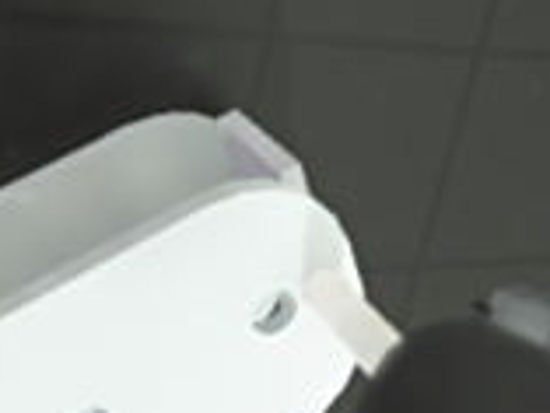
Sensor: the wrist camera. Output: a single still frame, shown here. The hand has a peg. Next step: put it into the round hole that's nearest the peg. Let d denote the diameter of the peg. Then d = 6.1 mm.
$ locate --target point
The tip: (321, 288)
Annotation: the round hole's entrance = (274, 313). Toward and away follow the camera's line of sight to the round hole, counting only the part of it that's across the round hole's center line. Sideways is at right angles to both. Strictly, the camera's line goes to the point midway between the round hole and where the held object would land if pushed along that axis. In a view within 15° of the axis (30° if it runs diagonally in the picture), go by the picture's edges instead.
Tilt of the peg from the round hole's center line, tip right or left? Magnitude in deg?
2° right
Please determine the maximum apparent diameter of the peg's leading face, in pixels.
46
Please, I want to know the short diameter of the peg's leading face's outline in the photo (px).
31
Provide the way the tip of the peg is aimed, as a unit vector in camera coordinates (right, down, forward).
[-0.56, -0.45, 0.70]
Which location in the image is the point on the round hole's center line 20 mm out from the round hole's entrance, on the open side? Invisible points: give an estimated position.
(354, 396)
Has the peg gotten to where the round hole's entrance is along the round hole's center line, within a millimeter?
Yes
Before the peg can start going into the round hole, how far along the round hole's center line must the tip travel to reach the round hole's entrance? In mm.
0.3 mm
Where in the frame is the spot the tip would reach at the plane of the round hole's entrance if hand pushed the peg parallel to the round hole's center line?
(320, 286)
